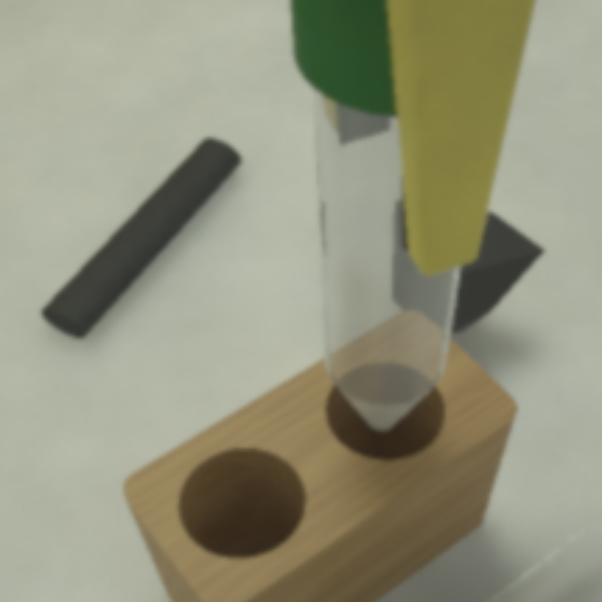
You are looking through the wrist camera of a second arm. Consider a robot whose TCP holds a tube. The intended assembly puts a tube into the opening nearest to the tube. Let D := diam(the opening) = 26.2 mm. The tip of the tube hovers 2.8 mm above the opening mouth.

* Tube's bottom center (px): (381, 418)
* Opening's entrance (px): (385, 409)
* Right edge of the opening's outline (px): (445, 413)
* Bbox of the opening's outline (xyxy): [325, 362, 445, 460]
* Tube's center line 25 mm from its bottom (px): (385, 341)
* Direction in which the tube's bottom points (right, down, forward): [0.01, 0.49, 0.87]
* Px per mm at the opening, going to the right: 4.6
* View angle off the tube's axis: 35 degrees
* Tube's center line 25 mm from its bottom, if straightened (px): (387, 341)
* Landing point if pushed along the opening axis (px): (381, 426)
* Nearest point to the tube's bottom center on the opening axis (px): (385, 401)
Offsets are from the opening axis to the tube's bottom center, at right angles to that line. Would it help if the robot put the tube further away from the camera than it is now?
Yes
